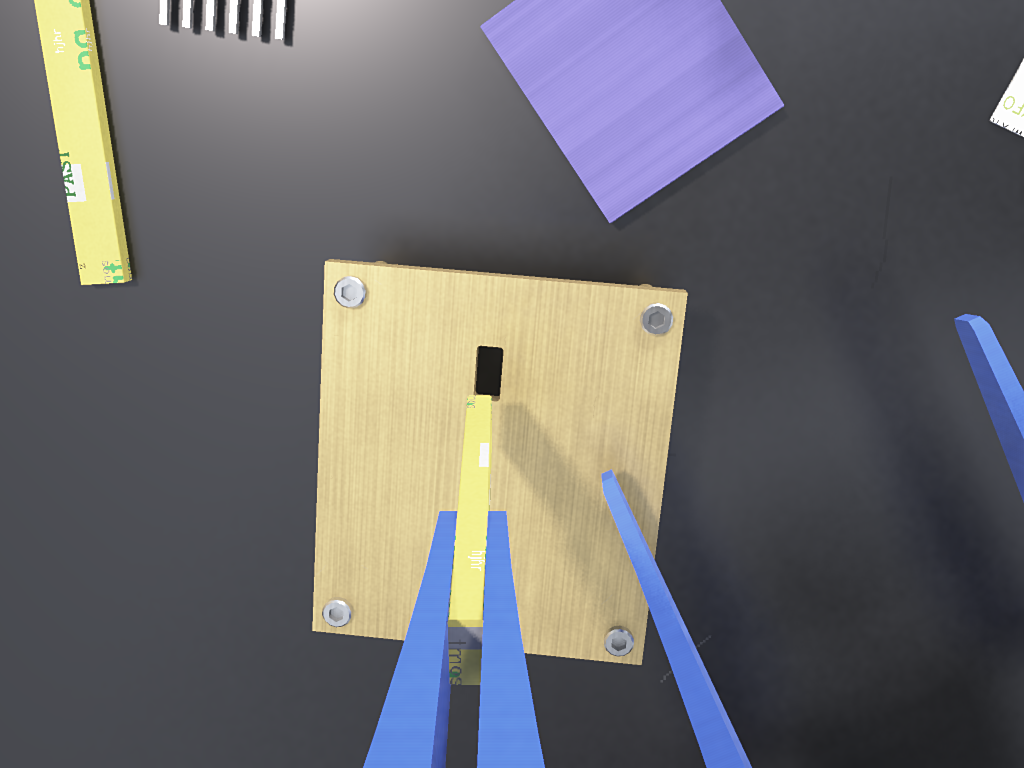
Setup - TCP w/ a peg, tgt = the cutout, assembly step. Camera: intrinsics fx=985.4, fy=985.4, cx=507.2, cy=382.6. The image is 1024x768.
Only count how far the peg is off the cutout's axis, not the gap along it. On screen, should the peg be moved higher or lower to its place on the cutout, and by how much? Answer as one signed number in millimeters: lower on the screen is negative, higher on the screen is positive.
+5.5 mm

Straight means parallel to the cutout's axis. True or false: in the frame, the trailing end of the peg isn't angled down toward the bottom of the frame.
False

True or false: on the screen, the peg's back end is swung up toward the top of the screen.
False

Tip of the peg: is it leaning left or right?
Left.

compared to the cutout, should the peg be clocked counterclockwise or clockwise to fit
clockwise

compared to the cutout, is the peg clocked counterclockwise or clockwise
counterclockwise

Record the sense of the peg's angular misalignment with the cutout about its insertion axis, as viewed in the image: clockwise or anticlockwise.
anticlockwise
